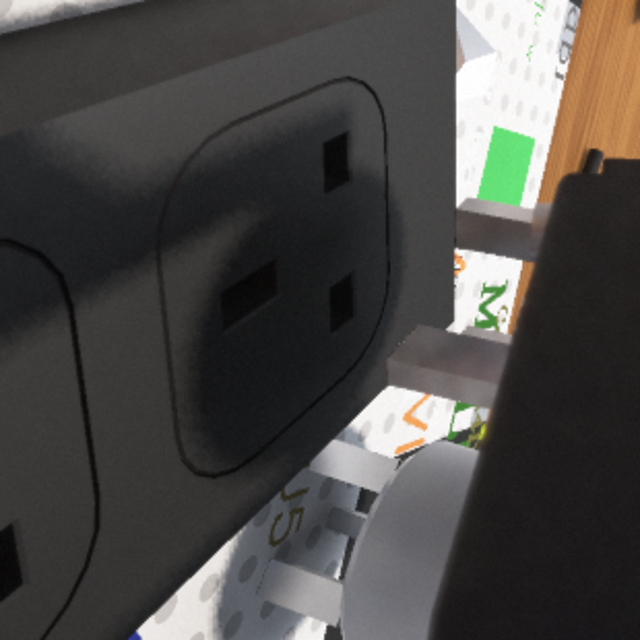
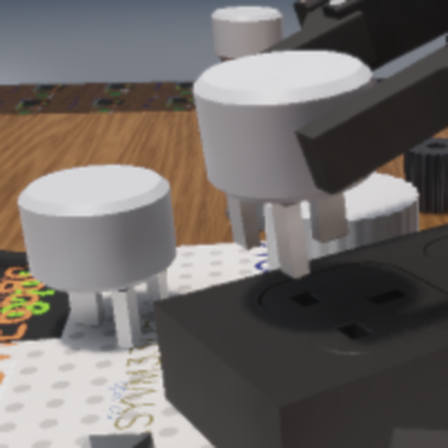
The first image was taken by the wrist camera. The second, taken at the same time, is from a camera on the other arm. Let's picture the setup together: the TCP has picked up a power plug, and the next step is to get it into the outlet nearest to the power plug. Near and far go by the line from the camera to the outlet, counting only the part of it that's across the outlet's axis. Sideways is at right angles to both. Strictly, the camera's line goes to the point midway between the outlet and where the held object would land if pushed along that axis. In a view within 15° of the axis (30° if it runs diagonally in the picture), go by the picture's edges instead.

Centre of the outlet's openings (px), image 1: (294, 266)
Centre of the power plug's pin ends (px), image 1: (428, 322)
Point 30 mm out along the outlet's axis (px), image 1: (499, 319)
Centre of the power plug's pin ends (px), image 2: (305, 247)
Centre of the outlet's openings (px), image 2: (362, 303)
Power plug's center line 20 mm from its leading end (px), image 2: (295, 169)
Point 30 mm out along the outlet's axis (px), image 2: (358, 187)
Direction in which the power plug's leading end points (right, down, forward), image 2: [0.04, 0.90, 0.43]
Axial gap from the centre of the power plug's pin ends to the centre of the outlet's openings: 14.0 mm
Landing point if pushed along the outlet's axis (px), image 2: (307, 299)
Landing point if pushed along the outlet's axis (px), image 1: (342, 299)
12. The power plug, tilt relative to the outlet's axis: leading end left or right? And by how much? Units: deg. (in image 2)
4° right
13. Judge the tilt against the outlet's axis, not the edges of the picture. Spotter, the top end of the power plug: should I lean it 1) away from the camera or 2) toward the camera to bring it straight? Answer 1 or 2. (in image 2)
1
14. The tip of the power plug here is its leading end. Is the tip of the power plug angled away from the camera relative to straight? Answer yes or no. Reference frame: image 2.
yes
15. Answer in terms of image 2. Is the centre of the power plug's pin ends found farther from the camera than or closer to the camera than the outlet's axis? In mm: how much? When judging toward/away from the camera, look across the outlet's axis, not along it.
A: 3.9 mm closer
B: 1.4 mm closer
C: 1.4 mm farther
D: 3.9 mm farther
D
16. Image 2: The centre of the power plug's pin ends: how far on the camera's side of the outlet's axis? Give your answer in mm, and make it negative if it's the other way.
-3.9
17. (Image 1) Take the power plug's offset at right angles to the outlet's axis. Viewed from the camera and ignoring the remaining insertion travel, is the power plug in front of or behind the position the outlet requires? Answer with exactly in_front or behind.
behind
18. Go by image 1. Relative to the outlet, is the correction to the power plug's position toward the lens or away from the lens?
Toward the lens
